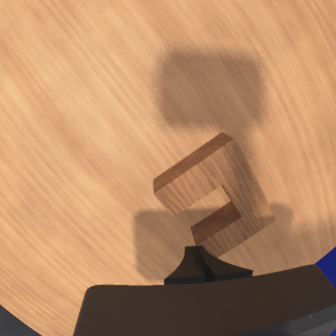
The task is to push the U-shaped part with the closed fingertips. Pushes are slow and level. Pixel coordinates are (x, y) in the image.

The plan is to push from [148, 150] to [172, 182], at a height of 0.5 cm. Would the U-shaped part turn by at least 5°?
Yes.
